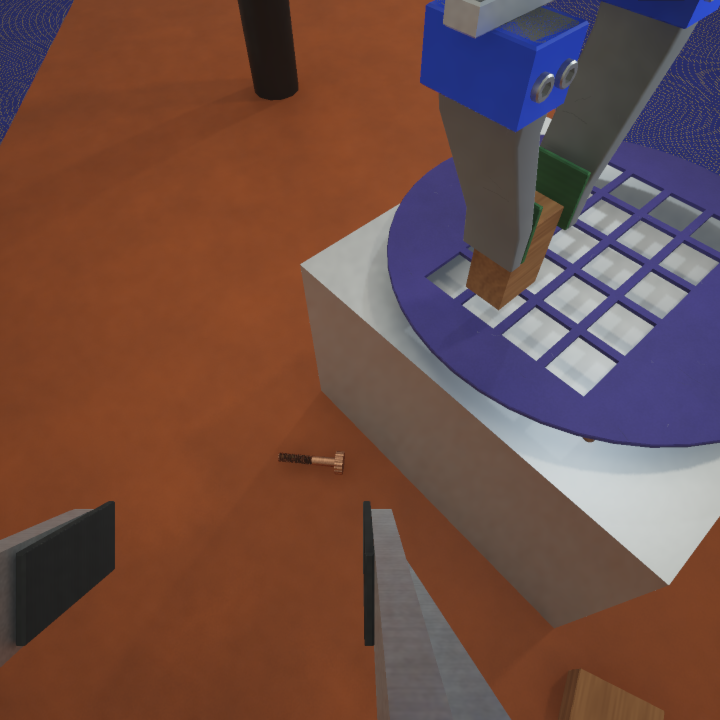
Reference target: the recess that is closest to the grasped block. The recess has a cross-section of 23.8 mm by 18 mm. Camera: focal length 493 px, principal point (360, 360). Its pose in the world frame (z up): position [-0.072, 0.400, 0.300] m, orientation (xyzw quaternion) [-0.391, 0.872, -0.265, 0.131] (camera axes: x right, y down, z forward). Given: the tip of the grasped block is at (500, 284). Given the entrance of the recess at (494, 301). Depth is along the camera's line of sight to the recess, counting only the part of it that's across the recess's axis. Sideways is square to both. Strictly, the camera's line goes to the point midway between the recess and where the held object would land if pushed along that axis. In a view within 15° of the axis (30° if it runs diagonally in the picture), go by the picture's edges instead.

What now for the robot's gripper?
It's lined up and straight, so slide it straight in.
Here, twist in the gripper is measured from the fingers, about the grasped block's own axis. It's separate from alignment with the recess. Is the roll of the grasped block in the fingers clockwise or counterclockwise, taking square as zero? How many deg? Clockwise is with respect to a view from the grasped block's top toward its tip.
0 degrees
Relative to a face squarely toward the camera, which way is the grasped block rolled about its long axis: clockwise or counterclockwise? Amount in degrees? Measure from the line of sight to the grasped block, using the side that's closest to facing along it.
27 degrees clockwise
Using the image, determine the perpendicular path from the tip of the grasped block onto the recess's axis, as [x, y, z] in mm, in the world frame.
[0.0, 0.0, 0.0]
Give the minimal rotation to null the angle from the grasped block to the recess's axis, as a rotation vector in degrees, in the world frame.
[0, 0, 0]
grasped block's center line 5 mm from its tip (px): (502, 276)
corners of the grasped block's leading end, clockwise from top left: (467, 287), (501, 261), (533, 282), (498, 310)
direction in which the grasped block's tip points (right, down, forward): [0.02, 0.56, 0.83]
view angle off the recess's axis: 43 degrees
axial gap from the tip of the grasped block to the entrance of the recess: 10 mm
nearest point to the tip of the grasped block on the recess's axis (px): (500, 284)
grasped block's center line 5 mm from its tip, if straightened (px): (502, 276)
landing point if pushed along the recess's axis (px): (494, 301)
